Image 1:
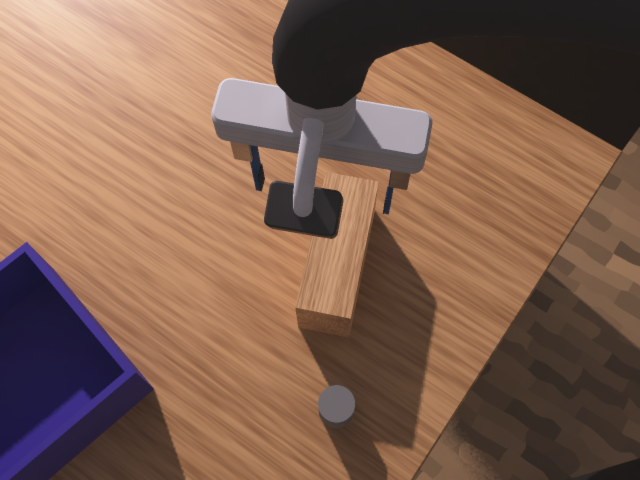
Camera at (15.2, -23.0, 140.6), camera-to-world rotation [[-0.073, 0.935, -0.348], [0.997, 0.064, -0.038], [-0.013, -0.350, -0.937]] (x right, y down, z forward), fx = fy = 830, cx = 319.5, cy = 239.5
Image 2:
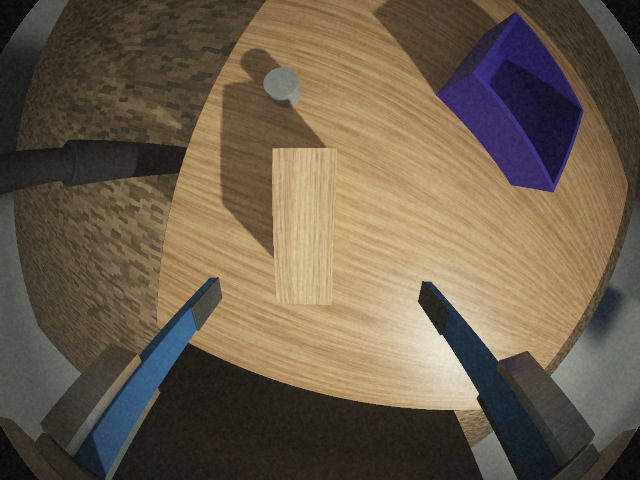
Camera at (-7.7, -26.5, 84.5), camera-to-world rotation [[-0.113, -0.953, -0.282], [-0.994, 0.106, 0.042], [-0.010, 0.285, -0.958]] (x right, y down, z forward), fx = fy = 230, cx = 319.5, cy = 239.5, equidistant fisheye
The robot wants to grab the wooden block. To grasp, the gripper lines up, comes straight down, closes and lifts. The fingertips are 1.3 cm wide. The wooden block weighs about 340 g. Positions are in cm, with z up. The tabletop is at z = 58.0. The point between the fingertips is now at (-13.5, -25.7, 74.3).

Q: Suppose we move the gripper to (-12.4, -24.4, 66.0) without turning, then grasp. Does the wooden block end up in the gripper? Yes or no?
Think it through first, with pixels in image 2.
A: Open fingertips: (242, 232) and (367, 234)
Their height above the table: 8.0 cm
Way in: clear.
Between the pads: nothing. They close 0.6 cm short of it.
Answer: No
